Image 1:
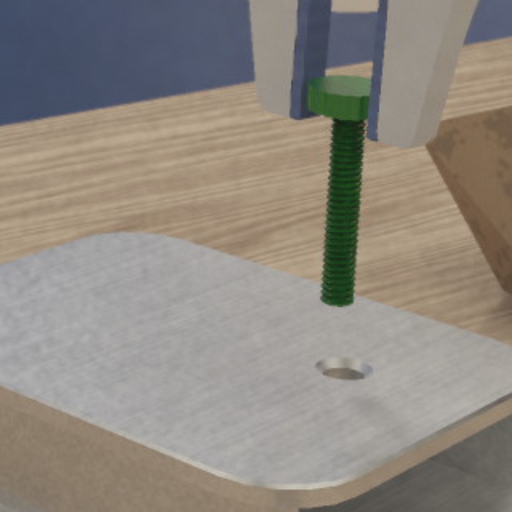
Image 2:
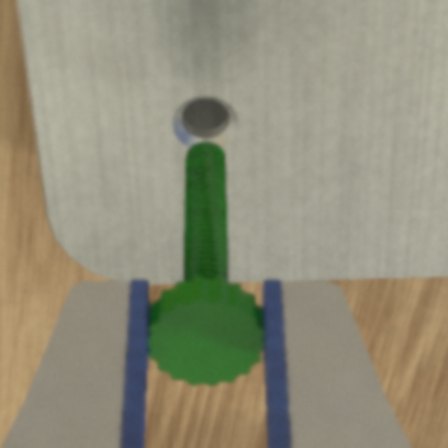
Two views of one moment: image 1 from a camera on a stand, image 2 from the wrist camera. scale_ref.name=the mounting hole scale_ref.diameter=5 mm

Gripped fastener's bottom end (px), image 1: [336, 301]
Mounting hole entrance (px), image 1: [344, 368]
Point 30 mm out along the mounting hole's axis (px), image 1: [360, 121]
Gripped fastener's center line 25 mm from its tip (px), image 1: [350, 91]
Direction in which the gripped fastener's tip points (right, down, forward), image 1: [-0.03, 0.97, 0.22]
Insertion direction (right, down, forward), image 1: [-0.03, 0.97, 0.22]
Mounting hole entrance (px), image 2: [205, 123]
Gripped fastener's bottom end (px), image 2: [205, 156]
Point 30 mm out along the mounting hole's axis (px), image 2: [205, 326]
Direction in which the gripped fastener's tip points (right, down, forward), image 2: [0.00, -0.62, 0.78]
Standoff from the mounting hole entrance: 0.0089 m
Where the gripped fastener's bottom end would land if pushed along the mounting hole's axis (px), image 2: [205, 104]
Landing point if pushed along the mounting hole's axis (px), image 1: [332, 373]
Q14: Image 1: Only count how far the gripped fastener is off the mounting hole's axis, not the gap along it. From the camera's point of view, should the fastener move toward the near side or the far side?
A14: Toward the far side.
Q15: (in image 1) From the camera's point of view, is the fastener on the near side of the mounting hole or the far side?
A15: The near side.
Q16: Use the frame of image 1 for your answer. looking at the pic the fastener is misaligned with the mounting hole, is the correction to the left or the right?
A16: to the right
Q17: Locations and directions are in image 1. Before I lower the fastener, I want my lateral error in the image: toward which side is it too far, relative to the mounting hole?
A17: The left.
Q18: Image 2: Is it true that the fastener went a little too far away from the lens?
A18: No
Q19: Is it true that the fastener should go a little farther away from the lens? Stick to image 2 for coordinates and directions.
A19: Yes
